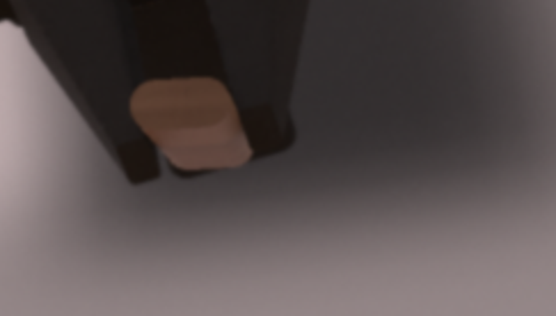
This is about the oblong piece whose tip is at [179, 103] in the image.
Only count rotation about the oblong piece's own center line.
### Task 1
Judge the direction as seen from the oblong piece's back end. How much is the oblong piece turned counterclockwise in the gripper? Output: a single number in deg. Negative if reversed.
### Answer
13
